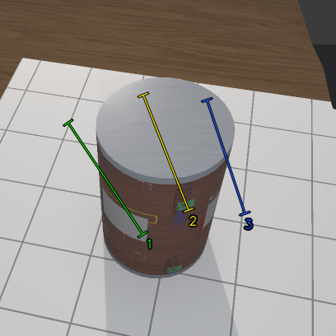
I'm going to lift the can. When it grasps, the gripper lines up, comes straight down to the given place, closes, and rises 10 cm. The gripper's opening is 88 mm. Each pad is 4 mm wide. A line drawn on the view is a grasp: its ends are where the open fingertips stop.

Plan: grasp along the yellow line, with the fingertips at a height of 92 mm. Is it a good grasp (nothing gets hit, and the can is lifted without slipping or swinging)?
Yes.
